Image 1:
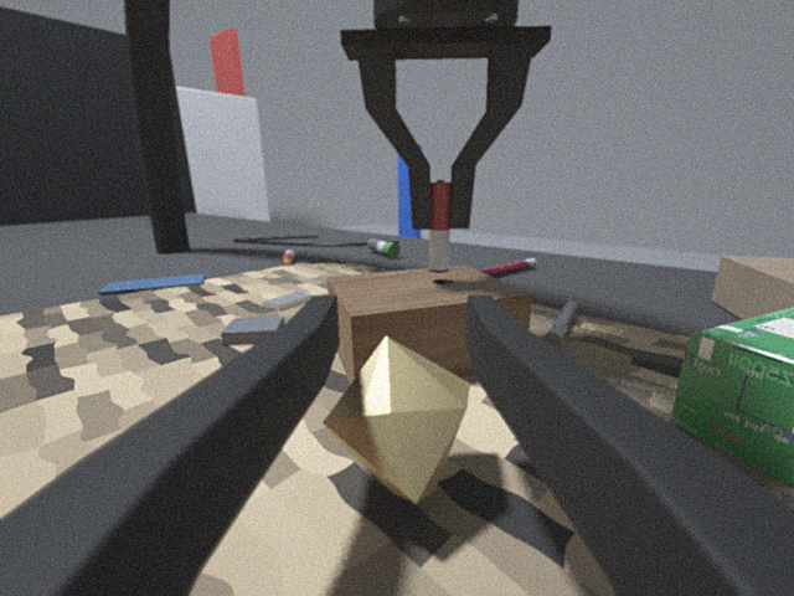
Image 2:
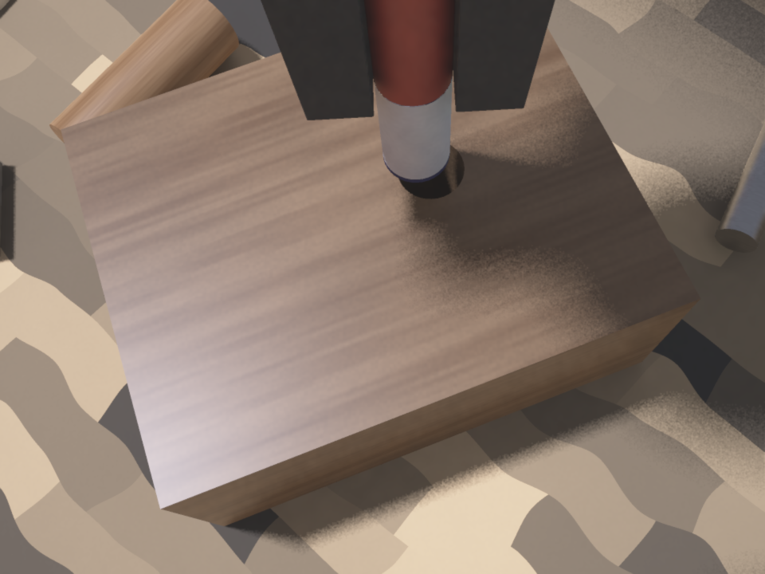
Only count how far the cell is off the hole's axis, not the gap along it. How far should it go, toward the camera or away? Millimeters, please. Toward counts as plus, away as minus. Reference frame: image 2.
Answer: -0.6 mm
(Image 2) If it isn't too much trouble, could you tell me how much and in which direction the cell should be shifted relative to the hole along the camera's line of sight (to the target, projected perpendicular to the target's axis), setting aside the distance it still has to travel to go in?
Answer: 0.6 mm away from the camera
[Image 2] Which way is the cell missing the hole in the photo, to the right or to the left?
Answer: It's missing it to the left.
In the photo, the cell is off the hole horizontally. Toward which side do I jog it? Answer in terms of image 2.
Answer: The right side
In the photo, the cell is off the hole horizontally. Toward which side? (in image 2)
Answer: The left side
